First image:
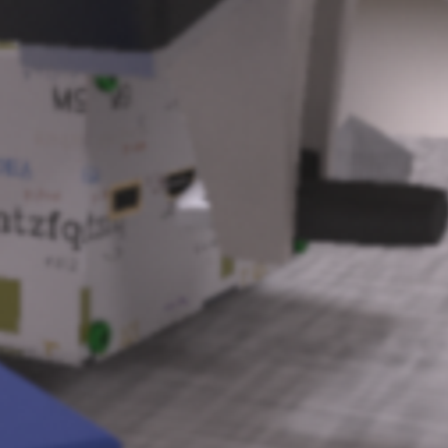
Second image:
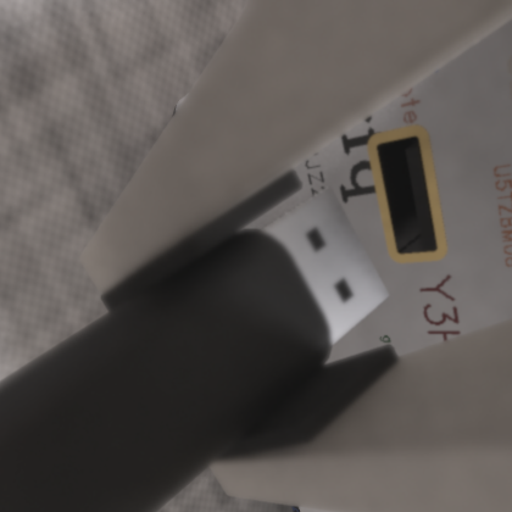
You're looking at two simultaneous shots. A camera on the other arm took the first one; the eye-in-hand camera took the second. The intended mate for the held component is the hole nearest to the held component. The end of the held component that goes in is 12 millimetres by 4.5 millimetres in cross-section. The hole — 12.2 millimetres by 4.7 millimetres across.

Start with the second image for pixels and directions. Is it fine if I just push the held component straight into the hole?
Not yet. Tilt the held component's rear end 3 deg away from the camera, pivoting on its tip. Turn it 19 deg clockwise, as seen from its rear end. Move the held component 0.001 m away from the camera. Then slide it straight in.

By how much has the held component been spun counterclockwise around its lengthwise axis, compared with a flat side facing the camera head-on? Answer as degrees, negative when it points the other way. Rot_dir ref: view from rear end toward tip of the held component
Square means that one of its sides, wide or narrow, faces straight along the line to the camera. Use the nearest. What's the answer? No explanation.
-9
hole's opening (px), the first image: [125, 198]
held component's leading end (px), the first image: [187, 202]
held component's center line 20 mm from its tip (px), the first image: [284, 208]
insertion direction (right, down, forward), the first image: [-0.90, -0.09, 0.42]
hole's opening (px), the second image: [407, 198]
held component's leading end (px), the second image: [343, 250]
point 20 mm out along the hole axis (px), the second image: [296, 281]
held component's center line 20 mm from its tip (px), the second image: [218, 344]
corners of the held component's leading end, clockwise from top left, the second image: [296, 206], [331, 184], [391, 296], [354, 311]
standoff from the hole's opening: 0.013 m
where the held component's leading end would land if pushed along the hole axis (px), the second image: [413, 197]
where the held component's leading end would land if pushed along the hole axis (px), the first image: [125, 195]
